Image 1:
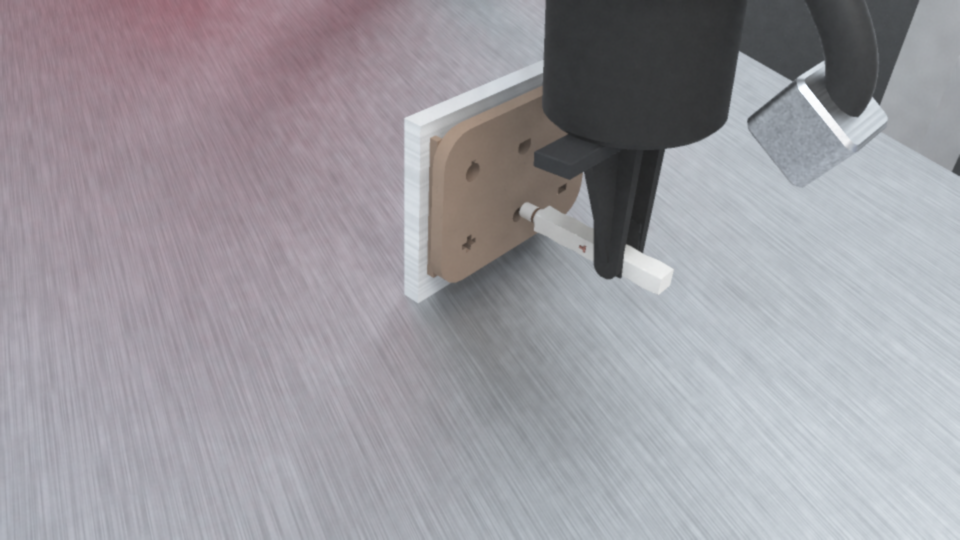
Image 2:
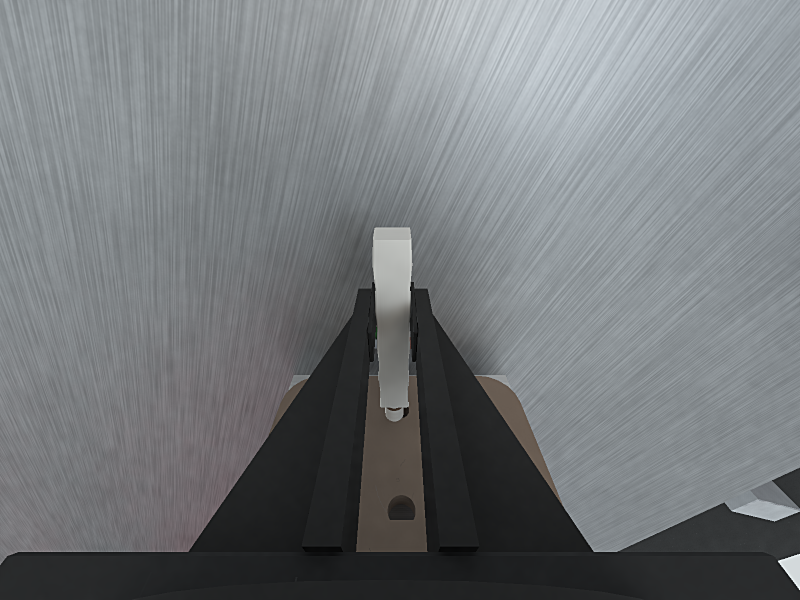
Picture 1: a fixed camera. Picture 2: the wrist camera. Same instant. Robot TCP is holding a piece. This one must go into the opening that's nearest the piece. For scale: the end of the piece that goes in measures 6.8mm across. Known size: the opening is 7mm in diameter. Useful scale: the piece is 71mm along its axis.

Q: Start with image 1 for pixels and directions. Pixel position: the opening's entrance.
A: (518,214)
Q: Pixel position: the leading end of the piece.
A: (524,209)
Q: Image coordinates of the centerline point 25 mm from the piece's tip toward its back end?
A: (571,233)
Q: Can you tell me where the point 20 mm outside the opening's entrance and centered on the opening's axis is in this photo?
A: (554,234)
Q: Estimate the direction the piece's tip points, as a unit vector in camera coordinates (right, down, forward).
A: [-0.74, -0.43, 0.51]
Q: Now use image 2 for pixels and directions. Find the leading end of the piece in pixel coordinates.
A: (394,413)
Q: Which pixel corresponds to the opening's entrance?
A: (400,410)
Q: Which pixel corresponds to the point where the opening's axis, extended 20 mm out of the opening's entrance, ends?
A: (400,373)
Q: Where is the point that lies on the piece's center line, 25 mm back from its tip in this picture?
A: (393,365)
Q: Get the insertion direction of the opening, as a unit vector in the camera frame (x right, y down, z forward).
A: [0.00, 0.84, 0.55]
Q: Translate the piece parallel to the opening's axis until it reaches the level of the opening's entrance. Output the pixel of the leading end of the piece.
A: (394,416)
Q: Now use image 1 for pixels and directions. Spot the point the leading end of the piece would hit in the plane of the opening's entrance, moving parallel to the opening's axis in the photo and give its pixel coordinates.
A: (521,207)
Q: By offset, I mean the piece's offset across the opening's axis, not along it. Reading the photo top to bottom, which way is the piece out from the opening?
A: Toward the top
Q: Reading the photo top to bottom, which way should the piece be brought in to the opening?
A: Toward the bottom
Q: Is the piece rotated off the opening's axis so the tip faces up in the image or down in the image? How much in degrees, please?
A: 0 degrees
